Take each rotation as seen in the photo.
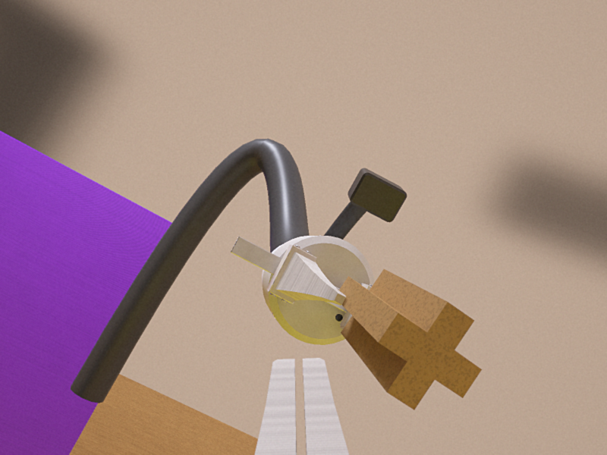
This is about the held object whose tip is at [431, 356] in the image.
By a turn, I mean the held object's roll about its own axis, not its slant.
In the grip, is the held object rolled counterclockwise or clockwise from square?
Clockwise
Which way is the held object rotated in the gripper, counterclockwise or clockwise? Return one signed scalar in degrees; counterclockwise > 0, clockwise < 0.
-6
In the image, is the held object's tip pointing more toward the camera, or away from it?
Toward
